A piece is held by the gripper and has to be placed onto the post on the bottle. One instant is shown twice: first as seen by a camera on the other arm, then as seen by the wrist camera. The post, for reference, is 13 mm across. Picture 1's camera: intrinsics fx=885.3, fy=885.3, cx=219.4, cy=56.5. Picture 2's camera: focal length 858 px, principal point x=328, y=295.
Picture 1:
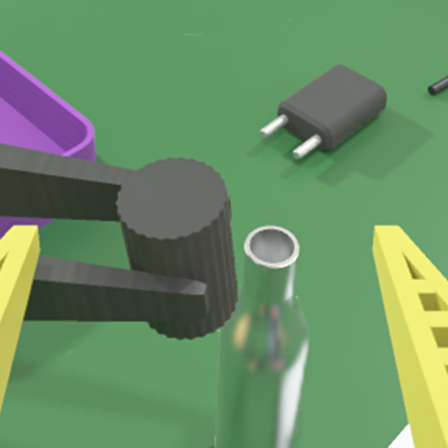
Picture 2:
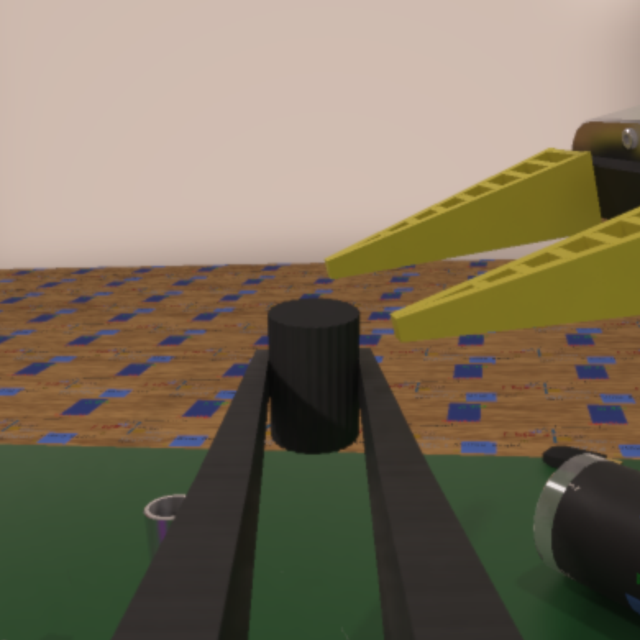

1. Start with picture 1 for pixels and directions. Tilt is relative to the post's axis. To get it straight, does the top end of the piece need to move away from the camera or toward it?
Away
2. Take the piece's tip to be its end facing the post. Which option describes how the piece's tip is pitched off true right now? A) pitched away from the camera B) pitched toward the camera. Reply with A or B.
A
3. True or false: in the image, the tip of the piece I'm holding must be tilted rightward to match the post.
False
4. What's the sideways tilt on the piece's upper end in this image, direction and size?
Left, 6°
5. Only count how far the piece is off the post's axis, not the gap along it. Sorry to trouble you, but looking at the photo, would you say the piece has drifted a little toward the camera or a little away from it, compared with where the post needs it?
toward
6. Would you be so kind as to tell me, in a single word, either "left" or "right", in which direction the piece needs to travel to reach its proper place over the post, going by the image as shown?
right
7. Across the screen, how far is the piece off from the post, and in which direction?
17 mm to the left
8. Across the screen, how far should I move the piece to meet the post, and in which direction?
17 mm to the right
